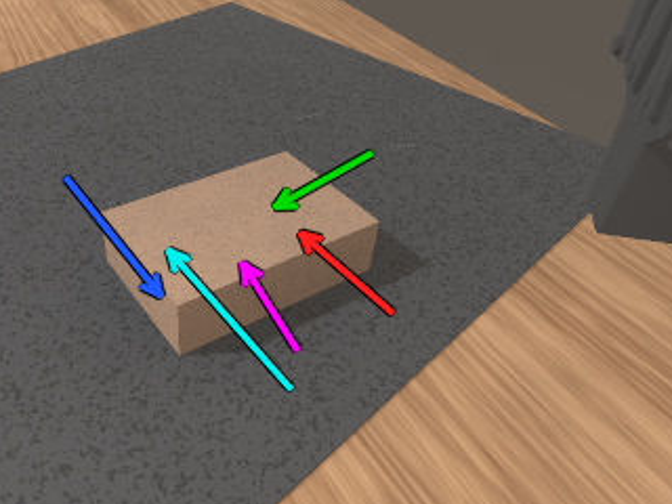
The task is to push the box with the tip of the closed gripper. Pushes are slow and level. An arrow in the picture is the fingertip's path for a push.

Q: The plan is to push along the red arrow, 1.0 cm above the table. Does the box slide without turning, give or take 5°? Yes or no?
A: No
